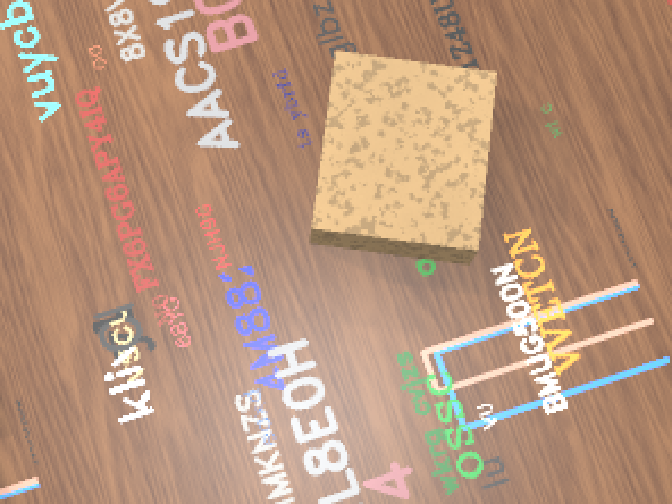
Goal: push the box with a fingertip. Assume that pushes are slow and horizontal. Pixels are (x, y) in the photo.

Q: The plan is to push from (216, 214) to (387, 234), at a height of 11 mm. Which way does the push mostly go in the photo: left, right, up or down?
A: right

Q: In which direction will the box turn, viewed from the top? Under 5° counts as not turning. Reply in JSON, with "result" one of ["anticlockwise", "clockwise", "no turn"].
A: {"result": "anticlockwise"}
